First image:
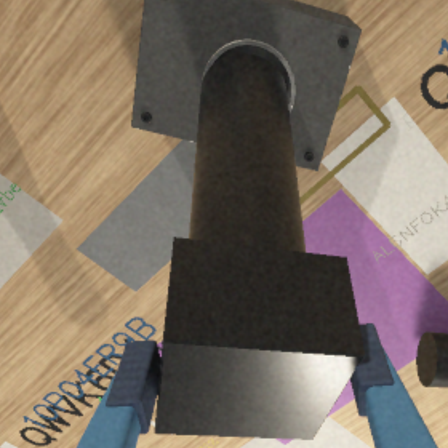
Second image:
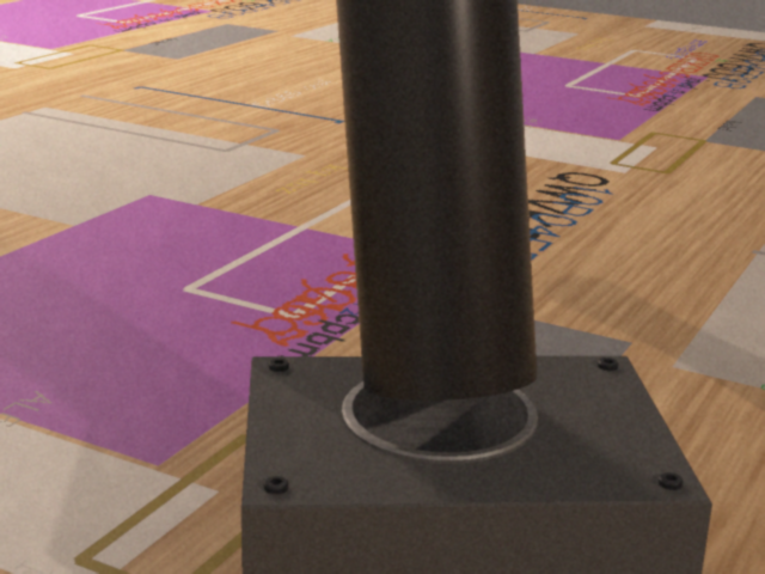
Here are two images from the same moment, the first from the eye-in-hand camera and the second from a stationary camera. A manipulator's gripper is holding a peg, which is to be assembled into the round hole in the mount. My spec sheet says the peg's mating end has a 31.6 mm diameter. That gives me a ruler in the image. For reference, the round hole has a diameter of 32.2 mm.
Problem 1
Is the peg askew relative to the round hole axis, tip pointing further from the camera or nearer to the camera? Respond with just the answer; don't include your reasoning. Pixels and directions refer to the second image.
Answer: nearer
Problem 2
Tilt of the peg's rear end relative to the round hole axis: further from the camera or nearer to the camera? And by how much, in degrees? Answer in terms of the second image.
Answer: 14 degrees further
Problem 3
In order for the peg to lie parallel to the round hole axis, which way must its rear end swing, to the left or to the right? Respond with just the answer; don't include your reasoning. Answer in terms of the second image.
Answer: right
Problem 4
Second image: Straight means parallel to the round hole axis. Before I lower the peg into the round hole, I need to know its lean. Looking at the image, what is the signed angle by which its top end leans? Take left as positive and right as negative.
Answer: 7°
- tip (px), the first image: [244, 95]
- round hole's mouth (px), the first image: [248, 91]
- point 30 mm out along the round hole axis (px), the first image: [248, 114]
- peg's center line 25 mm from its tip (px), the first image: [244, 134]
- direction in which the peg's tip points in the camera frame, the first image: [-0.06, -0.76, 0.64]
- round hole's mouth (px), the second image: [439, 408]
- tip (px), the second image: [450, 380]
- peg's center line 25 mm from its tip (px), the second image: [441, 243]
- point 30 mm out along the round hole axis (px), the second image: [448, 254]
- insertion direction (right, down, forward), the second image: [-0.03, 0.93, 0.38]
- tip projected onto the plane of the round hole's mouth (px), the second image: [448, 407]
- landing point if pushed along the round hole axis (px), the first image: [244, 91]
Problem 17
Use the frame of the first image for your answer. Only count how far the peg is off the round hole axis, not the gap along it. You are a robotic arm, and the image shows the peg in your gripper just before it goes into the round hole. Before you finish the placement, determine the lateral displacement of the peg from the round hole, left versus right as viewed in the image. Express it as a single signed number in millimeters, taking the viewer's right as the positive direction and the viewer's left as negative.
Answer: -1.7 mm
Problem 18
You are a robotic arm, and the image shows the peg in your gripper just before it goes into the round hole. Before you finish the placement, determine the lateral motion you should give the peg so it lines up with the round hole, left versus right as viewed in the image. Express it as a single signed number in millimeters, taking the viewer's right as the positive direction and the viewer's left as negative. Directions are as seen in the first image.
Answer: +1.7 mm
